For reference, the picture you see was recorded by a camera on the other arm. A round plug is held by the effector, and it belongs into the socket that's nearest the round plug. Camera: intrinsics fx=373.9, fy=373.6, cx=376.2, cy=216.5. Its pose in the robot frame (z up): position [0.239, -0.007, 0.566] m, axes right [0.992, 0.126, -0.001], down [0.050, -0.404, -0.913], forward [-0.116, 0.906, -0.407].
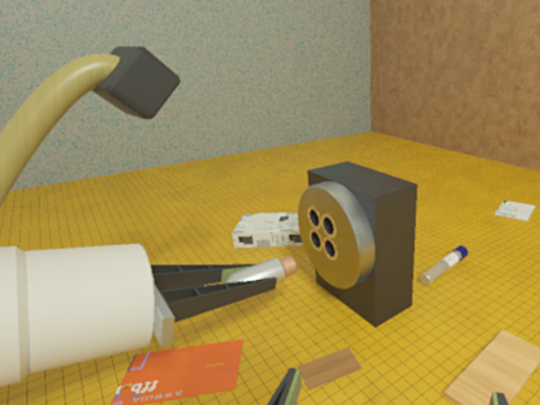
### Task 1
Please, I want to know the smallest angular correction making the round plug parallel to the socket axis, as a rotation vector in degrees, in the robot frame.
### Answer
[0, 0, 0]
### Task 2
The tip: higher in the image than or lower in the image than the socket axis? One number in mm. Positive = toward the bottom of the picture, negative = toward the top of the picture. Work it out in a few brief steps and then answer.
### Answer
Tip at (294, 263), socket at (329, 248)
Gap along the axis ≈ 38.1 mm
Pushed straight in, it lands at (332, 248)
Its miss has a component of 1.1 px toward the bottom of the picture
Scale that way ≈ 1.13 px/mm
Offset = 1.1 / 1.13 = 1.0 mm
Answer: +1.0
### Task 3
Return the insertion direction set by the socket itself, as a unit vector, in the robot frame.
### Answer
[0.66, 0.75, 0.00]
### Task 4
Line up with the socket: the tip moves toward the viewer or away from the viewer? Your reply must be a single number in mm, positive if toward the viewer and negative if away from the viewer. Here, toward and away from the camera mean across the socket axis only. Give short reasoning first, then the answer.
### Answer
Tip at (294, 263), socket at (329, 248)
Gap along the axis ≈ 38.1 mm
Pushed straight in, it lands at (332, 248)
Its miss has a component of 2.2 px toward the viewer
Scale that way ≈ 0.56 px/mm
Offset = 2.2 / 0.56 = 3.9 mm
Answer: -3.9
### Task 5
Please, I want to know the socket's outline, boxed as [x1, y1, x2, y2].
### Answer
[324, 239, 335, 257]
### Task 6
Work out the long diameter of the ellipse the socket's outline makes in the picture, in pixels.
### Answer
18
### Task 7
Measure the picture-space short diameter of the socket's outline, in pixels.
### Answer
9
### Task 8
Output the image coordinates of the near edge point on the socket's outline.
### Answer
(334, 246)
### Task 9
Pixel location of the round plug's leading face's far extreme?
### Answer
(291, 264)
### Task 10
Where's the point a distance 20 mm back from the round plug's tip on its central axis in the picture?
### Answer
(271, 272)
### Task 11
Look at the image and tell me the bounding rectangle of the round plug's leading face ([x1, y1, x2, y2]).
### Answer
[290, 257, 297, 270]
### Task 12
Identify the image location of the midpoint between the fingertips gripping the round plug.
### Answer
(267, 276)
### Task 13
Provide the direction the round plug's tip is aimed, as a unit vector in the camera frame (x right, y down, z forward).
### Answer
[0.75, -0.27, 0.61]
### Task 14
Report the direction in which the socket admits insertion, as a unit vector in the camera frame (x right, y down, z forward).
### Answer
[0.75, -0.27, 0.61]
